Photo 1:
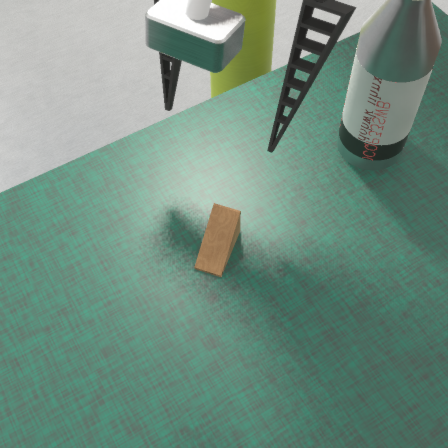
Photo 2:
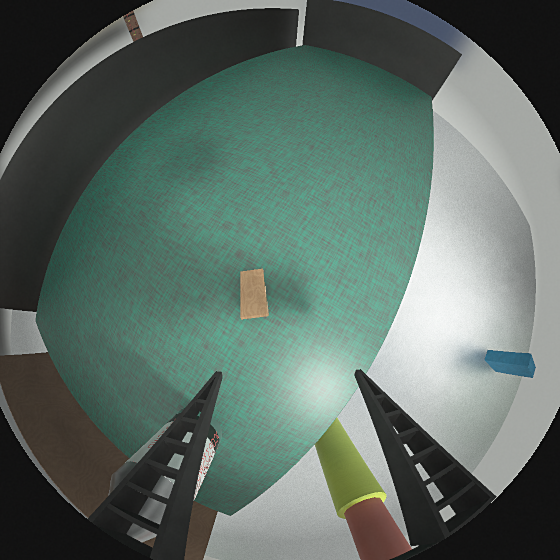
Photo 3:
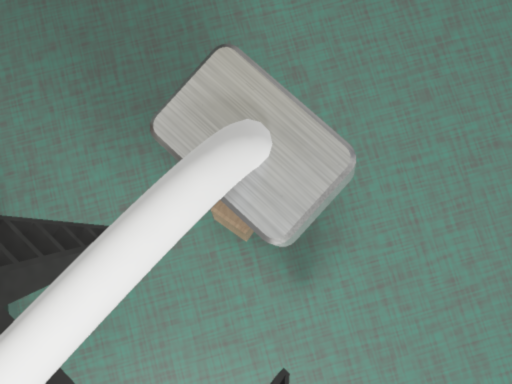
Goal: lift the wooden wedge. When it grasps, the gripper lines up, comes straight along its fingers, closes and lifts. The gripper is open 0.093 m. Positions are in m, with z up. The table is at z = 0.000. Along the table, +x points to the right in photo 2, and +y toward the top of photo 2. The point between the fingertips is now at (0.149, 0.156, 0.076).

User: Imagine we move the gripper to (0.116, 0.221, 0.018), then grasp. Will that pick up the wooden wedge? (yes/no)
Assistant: yes

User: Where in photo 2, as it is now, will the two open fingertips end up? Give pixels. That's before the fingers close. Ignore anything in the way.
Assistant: (206, 290) and (299, 291)
